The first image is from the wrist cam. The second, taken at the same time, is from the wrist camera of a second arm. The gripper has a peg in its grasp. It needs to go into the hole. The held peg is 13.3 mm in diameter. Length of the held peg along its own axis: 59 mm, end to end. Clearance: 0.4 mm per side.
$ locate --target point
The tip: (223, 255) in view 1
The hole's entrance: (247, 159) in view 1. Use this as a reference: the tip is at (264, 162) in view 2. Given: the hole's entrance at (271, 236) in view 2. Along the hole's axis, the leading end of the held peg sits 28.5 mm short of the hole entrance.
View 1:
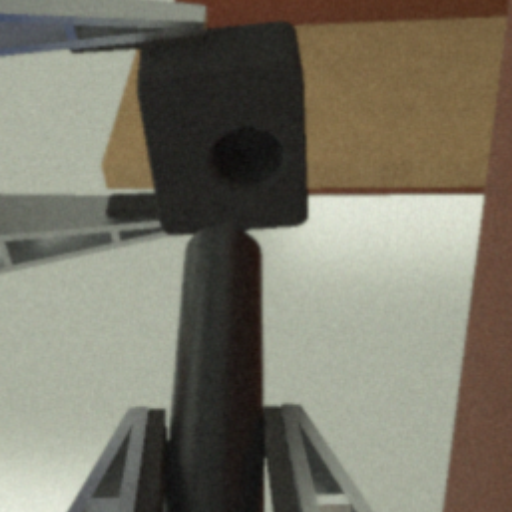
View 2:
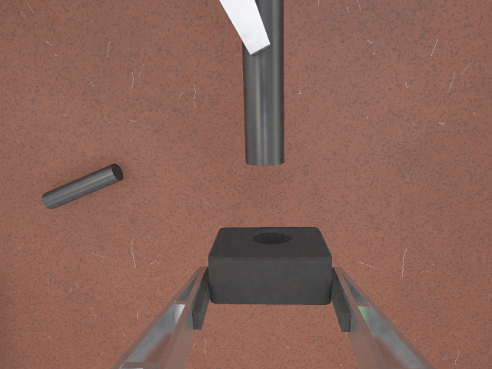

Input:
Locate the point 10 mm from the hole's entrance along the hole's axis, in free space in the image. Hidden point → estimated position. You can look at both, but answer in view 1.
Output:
(250, 191)
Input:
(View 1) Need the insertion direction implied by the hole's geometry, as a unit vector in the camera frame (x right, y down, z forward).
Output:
[0.03, -0.62, 0.78]
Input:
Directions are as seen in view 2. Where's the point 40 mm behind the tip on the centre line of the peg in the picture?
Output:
(262, 37)
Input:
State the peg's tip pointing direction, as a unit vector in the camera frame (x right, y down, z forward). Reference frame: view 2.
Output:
[0.03, 0.97, 0.23]
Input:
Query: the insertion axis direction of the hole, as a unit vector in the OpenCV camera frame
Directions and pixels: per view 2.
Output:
[0.03, 0.98, 0.18]
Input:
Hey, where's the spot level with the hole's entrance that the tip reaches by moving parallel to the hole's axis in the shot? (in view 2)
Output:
(266, 241)
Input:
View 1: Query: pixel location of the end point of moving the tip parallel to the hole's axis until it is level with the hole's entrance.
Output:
(220, 154)
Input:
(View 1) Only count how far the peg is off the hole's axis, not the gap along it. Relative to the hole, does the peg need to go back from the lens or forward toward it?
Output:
Back from the lens, 1.6 mm.
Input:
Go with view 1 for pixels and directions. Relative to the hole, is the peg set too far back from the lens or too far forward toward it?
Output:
Too far forward toward the lens, 1.6 mm.
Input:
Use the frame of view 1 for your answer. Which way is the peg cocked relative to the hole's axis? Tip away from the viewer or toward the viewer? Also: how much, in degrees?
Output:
0°
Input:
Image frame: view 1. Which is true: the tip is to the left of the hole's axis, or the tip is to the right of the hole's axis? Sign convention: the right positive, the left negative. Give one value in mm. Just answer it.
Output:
-5.3
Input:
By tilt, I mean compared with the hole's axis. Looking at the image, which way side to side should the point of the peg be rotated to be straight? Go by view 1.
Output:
Left
